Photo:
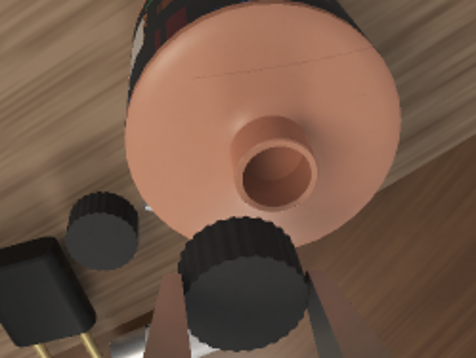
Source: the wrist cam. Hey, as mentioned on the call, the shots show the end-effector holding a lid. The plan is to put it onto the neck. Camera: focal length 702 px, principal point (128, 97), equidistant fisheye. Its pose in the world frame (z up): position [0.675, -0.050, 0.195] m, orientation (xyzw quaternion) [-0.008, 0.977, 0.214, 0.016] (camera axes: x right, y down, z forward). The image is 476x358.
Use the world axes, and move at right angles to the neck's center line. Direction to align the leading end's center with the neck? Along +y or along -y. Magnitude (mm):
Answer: -y, 13.3 mm

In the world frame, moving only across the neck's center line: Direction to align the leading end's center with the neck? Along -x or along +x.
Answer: -x

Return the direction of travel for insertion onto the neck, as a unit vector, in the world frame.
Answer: [0.00, 0.00, -1.00]

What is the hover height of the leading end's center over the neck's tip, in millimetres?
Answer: 11.8 mm

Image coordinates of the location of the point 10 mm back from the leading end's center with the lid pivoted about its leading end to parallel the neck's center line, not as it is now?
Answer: (242, 298)

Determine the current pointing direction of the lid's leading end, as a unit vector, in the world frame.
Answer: [0.04, 0.00, -1.00]

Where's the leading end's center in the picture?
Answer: (237, 265)

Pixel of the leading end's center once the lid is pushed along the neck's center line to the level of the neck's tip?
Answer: (232, 230)

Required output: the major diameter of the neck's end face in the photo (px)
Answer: 86 px

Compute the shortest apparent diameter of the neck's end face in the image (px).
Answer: 72 px

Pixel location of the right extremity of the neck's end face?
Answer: (318, 167)

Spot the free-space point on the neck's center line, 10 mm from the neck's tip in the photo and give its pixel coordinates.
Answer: (284, 204)

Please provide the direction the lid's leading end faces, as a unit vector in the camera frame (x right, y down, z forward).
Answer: [0.00, -0.42, 0.91]

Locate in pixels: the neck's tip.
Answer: (277, 177)

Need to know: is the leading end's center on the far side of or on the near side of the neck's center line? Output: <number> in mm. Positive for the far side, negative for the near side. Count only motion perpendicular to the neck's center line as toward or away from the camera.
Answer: 10.6
